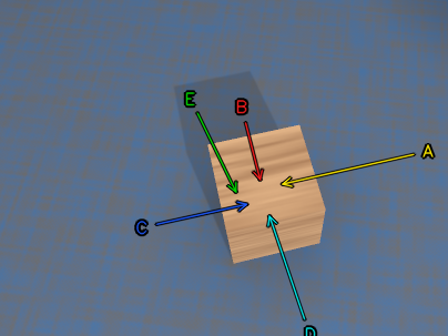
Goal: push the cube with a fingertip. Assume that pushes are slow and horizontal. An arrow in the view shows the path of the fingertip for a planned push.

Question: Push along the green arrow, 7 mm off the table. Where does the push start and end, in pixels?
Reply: From (197, 112) to (235, 191)

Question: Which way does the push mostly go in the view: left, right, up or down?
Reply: down

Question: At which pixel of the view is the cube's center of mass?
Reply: (265, 195)

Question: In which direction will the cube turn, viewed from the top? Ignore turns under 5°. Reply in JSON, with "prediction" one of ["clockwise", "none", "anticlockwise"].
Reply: {"prediction": "anticlockwise"}
